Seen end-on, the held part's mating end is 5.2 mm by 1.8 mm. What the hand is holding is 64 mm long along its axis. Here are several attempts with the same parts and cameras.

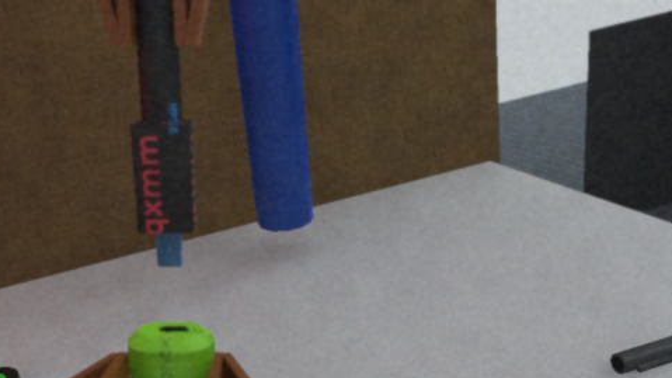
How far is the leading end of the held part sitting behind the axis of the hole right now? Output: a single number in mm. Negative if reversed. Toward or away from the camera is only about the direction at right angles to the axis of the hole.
0
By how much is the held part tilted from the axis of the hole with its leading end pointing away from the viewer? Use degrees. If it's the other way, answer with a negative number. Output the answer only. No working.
0
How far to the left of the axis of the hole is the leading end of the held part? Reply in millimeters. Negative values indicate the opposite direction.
0
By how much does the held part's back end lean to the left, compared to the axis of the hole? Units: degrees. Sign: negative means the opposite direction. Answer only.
0

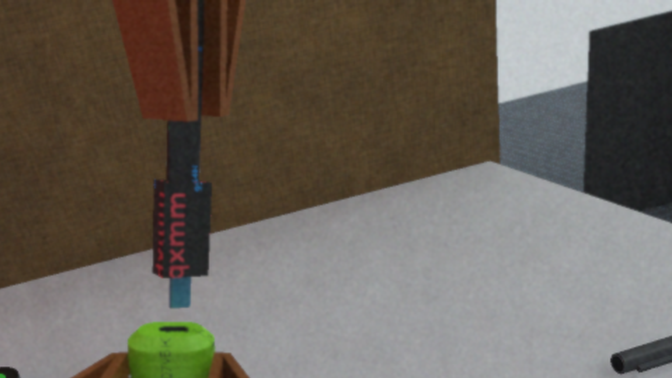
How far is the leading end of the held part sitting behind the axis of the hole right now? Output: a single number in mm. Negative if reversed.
11
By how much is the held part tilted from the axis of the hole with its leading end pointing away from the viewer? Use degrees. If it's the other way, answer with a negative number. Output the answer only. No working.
-6
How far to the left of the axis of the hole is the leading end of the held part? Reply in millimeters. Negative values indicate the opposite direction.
-2
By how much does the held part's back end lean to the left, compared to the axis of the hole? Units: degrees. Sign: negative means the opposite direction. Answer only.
-4

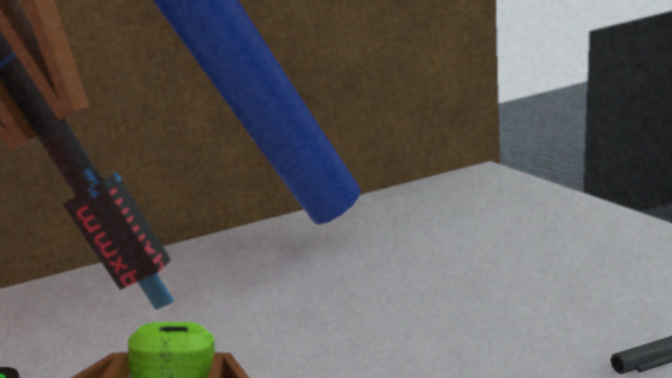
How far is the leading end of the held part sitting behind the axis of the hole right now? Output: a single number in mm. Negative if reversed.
1
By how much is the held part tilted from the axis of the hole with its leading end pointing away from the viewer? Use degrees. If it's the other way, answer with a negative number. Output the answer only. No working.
-6
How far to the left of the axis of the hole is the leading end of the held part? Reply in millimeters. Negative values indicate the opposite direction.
2
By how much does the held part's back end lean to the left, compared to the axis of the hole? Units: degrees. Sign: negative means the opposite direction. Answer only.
29

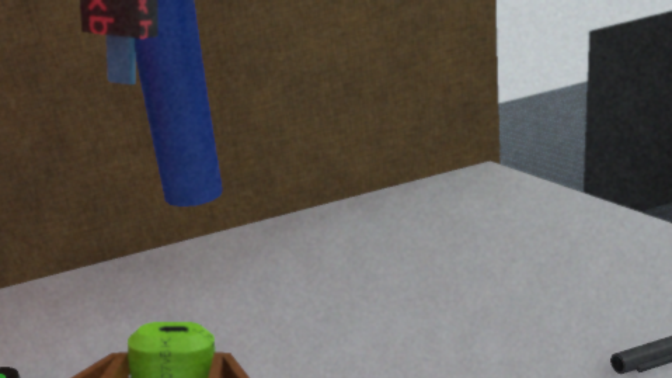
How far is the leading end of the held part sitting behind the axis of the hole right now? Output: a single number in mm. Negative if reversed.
-6
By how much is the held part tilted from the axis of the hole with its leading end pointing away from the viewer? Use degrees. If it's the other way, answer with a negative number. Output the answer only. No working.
6
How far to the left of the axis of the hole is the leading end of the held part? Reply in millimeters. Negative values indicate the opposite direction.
7
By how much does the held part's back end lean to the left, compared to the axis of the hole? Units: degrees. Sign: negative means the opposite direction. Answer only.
-3

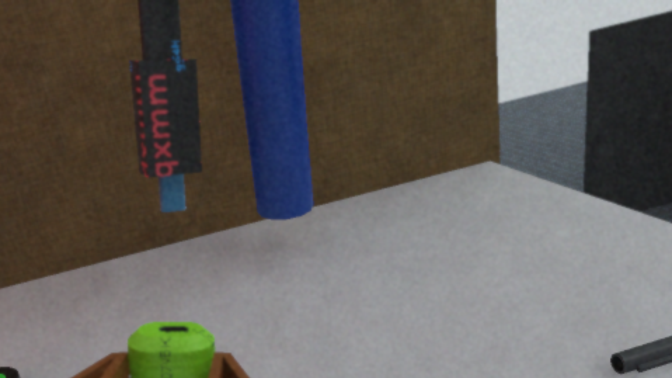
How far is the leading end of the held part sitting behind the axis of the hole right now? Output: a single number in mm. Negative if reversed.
4
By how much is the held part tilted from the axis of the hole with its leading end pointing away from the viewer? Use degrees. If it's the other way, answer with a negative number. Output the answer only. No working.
1
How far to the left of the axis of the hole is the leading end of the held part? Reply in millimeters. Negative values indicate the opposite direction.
-1
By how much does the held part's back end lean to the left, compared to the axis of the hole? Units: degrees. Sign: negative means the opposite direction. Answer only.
1

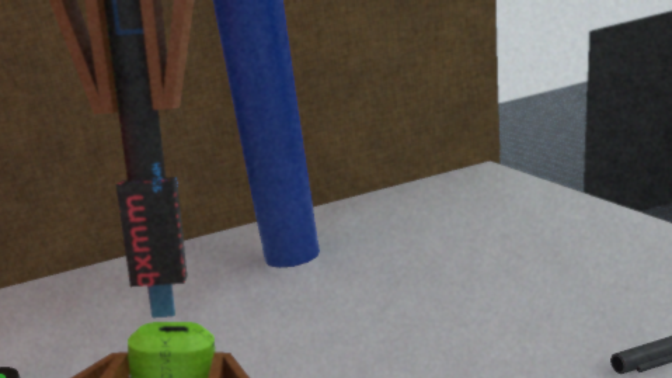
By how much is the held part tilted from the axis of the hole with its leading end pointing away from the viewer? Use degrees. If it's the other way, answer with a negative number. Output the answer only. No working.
-4
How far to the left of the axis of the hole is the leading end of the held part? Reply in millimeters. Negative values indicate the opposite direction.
2
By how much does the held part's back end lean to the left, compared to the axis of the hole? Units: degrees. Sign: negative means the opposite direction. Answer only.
3

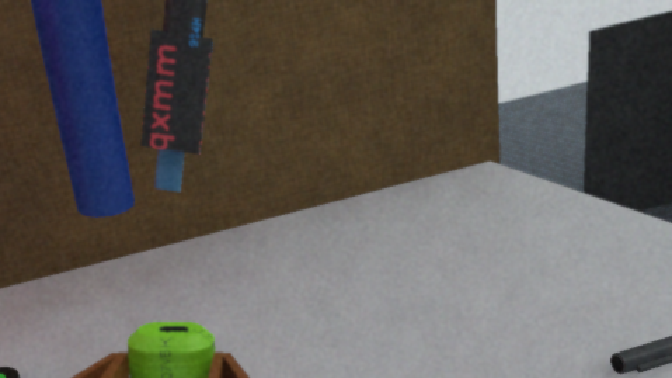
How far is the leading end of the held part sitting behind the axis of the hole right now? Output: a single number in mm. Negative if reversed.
2
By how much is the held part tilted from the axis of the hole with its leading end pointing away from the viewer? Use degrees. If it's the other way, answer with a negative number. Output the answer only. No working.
-7
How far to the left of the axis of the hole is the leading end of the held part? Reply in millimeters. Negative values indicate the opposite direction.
0
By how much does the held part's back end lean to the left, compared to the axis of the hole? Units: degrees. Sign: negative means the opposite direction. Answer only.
-9

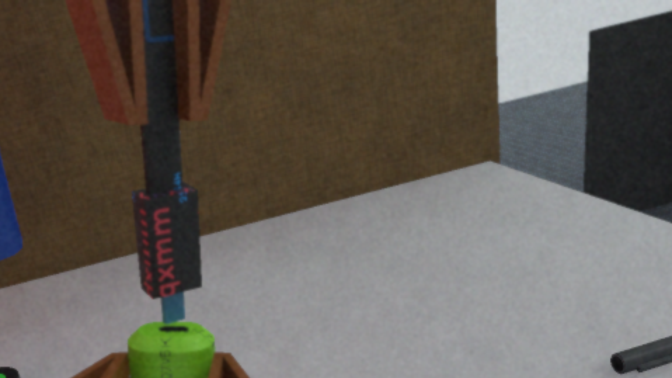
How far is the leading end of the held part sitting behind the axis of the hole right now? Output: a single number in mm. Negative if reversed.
0
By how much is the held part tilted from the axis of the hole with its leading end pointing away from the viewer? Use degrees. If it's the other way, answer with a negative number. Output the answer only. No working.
6
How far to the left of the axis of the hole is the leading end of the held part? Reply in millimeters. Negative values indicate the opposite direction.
0
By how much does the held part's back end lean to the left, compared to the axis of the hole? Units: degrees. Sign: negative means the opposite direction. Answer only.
1
